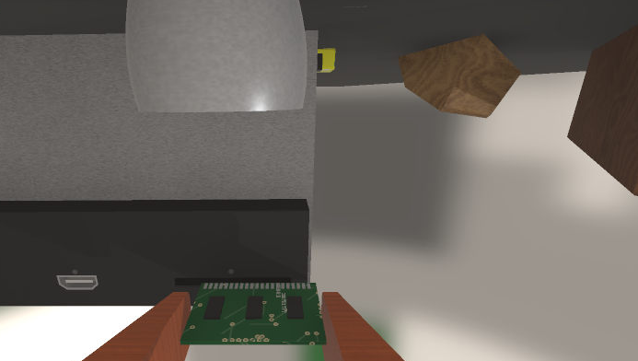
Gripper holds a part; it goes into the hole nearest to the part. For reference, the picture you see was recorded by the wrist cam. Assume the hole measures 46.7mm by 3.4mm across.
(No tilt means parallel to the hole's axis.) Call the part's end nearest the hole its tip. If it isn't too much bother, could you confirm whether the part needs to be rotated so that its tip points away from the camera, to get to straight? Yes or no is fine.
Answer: Yes
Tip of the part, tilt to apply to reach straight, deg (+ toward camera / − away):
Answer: -2.6°
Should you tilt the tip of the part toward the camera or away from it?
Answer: away
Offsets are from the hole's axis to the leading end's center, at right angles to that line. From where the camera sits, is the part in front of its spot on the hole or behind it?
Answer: in front
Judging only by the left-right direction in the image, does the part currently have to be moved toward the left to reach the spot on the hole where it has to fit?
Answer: Yes
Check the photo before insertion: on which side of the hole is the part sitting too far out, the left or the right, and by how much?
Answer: The right, 10.6 mm
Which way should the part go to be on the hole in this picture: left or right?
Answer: left
